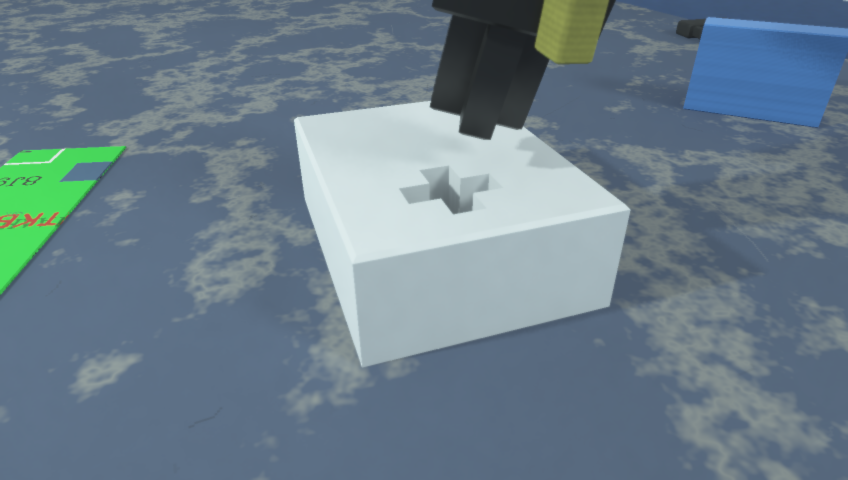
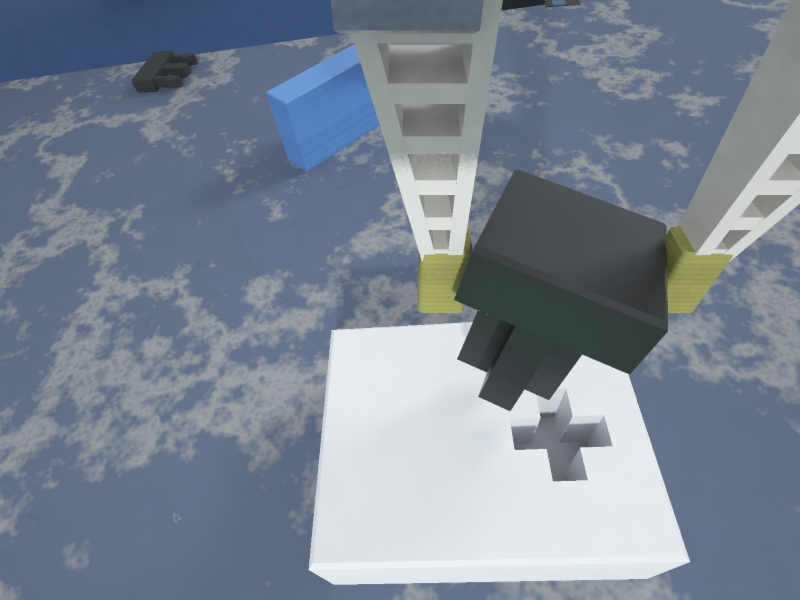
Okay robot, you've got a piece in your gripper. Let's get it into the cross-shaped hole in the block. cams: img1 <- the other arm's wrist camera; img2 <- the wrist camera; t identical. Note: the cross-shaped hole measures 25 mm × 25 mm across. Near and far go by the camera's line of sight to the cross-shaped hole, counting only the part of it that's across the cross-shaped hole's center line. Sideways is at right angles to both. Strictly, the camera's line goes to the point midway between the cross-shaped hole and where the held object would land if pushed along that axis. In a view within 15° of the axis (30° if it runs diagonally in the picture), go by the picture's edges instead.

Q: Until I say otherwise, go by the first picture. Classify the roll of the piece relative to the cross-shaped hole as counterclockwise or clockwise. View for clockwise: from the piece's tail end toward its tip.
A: Clockwise
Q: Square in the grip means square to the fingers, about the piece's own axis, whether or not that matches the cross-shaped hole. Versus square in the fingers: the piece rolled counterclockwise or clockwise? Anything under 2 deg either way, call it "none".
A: Clockwise
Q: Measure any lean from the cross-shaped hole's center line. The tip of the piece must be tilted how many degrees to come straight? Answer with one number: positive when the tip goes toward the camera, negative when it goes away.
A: +11.4°
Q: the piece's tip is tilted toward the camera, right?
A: no
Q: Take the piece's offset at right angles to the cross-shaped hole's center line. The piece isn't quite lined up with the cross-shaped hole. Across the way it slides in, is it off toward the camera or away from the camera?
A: away
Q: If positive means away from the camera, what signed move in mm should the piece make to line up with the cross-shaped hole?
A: -18 mm
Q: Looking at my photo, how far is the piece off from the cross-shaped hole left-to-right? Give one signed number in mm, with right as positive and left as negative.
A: +6 mm
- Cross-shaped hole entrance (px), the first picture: (450, 188)
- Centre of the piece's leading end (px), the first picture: (475, 113)
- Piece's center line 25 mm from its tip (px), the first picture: (504, 23)
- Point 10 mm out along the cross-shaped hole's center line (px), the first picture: (451, 151)
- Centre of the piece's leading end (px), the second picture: (504, 370)
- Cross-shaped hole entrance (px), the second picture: (559, 432)
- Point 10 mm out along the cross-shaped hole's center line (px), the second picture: (567, 417)
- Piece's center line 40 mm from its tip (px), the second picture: (570, 253)
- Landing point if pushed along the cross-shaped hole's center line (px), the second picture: (500, 392)
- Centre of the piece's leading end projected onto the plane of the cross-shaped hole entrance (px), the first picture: (473, 159)
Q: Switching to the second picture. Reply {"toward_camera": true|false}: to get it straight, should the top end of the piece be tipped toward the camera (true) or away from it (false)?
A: {"toward_camera": true}
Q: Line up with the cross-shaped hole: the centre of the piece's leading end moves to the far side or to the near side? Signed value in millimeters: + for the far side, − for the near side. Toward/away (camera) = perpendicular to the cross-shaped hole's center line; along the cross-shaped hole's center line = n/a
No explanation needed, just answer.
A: -5
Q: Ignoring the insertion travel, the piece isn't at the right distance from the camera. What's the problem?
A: It's too far from the camera.
